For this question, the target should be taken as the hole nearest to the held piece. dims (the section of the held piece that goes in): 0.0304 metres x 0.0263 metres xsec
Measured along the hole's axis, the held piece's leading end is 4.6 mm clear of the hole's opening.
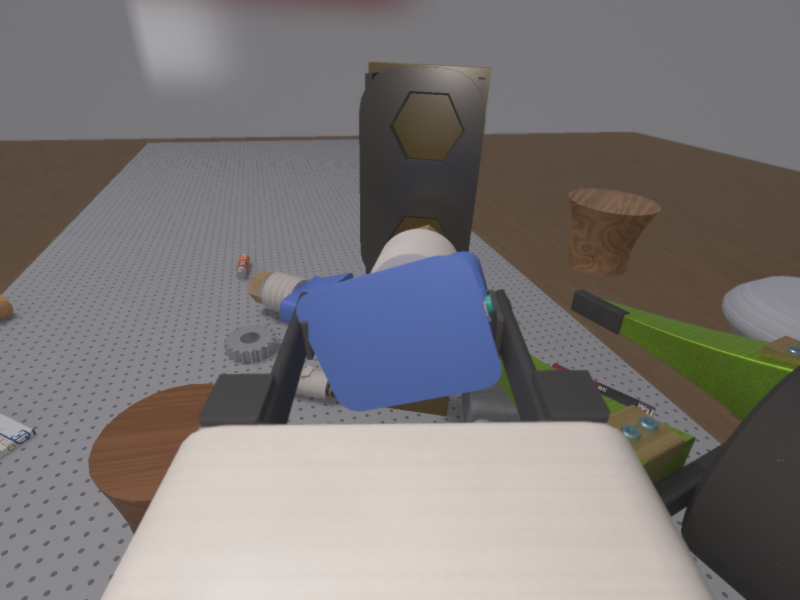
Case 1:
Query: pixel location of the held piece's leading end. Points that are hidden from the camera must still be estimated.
[422, 252]

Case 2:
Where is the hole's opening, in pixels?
[419, 244]

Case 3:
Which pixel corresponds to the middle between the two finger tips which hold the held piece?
[402, 308]

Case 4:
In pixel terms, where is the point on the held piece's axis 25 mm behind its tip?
[417, 271]

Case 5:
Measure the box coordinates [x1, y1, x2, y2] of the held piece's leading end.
[396, 226, 450, 278]

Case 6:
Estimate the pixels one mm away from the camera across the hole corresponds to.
1.8

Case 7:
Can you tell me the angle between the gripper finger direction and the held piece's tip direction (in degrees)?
10

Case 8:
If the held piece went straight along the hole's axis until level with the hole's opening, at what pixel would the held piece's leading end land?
[423, 249]

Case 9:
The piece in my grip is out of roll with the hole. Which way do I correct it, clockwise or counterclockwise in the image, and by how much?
Clockwise, by 22°.

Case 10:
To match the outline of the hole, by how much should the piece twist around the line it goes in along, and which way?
Clockwise, 22°.

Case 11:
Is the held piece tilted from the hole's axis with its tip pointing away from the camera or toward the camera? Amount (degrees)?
4° away

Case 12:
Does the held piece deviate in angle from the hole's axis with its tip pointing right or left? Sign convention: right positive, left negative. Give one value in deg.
0

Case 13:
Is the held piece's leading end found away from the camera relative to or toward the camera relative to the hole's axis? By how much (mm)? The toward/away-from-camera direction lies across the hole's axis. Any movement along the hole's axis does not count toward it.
1.6 mm away

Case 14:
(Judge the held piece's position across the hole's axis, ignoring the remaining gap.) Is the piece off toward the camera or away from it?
away
